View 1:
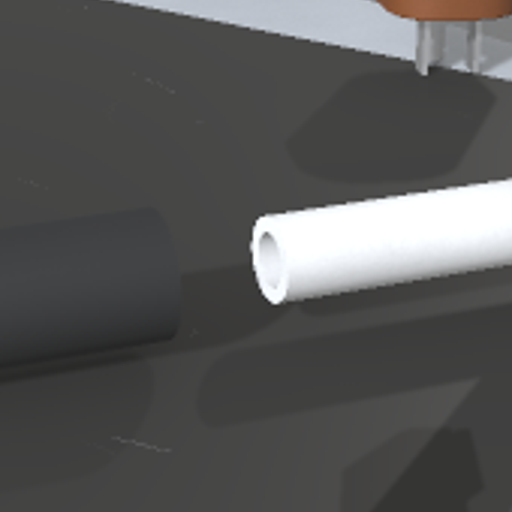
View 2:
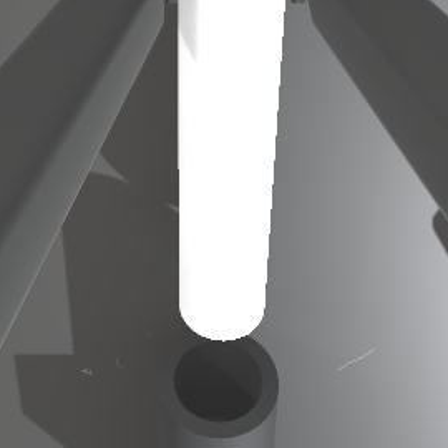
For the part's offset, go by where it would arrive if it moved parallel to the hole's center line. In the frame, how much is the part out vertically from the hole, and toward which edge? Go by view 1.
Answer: 0.6 mm, toward the bottom edge
